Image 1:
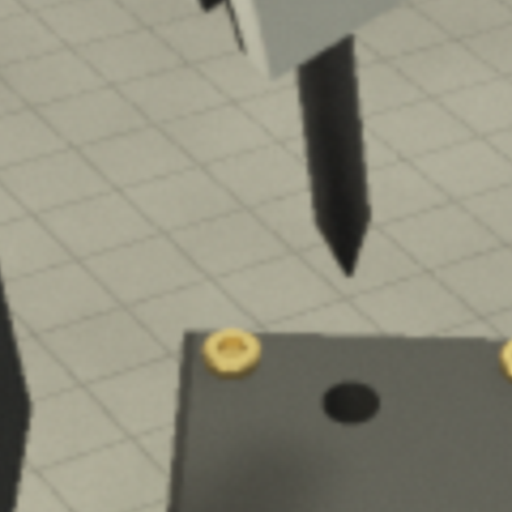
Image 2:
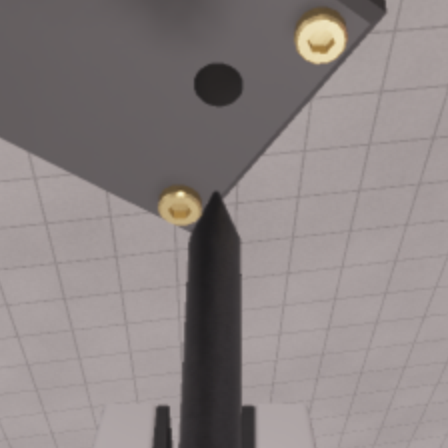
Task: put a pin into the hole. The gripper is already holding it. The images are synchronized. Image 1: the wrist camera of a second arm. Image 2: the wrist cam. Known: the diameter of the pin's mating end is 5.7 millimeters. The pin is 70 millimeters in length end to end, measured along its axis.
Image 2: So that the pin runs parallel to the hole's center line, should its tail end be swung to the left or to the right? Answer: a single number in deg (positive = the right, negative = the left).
0
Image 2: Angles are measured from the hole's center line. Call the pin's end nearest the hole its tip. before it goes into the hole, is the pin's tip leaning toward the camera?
no
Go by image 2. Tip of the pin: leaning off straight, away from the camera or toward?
Away
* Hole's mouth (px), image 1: (350, 402)
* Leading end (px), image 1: (348, 274)
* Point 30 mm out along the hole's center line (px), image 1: (355, 196)
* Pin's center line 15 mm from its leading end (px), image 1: (337, 171)
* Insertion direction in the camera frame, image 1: [-0.08, 0.72, 0.69]
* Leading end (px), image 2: (216, 193)
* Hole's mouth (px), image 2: (218, 85)
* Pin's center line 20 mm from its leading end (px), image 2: (213, 320)
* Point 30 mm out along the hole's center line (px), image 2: (214, 268)
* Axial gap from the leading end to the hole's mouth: 19.3 mm
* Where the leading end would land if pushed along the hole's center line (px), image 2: (218, 81)
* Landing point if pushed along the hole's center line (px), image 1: (345, 404)
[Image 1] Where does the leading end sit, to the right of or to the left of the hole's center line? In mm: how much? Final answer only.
0.5 mm left
